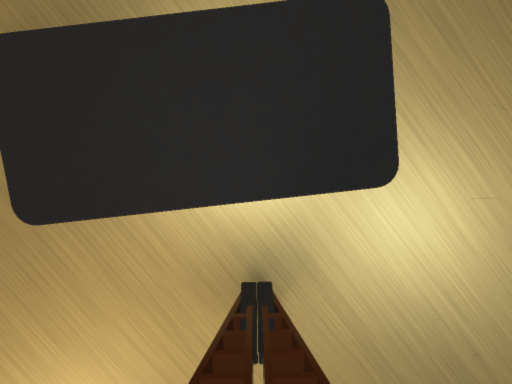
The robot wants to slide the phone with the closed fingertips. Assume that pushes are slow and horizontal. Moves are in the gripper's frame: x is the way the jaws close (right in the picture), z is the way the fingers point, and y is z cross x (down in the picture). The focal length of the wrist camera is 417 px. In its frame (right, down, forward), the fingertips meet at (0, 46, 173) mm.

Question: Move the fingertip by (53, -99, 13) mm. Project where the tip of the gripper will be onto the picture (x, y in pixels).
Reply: (390, 51)

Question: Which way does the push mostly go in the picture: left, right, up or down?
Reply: up

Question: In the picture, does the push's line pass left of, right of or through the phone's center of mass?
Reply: Right of it

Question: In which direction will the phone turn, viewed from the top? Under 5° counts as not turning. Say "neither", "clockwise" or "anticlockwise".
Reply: anticlockwise
